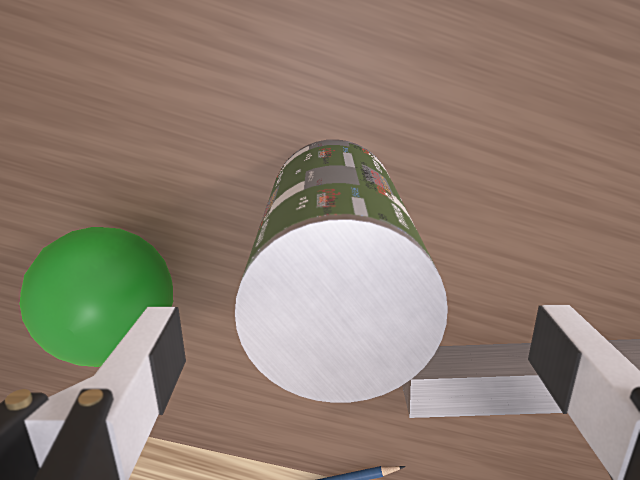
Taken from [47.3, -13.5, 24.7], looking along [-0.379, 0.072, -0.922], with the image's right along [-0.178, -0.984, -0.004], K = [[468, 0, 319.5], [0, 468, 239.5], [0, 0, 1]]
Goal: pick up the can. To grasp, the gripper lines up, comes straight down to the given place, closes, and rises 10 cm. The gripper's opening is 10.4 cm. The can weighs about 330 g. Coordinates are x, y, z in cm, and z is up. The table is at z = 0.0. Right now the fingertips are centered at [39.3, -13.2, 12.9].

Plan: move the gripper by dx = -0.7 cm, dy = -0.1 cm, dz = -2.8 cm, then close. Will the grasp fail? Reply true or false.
false

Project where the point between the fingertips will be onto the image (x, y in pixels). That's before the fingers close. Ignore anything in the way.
[357, 304]

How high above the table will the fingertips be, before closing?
10.1 cm

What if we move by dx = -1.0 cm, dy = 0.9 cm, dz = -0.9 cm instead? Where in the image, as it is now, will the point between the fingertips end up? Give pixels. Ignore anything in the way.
[330, 347]

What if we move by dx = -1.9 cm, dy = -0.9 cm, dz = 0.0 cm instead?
[395, 379]
